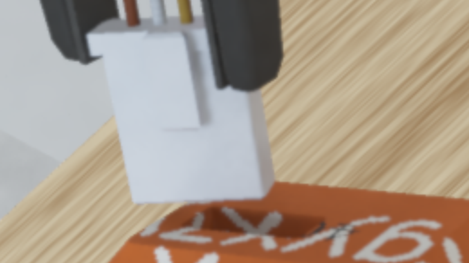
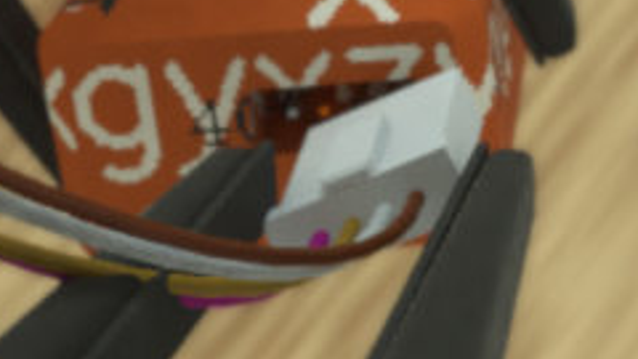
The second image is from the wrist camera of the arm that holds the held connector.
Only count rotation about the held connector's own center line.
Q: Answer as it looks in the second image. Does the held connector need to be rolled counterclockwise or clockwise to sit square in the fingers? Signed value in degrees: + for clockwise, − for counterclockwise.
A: 23

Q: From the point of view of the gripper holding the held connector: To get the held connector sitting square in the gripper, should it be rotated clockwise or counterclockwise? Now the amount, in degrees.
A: 23 deg clockwise

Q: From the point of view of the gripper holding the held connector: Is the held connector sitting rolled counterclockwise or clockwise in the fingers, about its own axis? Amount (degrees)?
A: 23 deg counterclockwise

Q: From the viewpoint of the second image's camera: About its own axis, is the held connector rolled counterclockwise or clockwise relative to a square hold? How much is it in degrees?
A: 23 deg counterclockwise
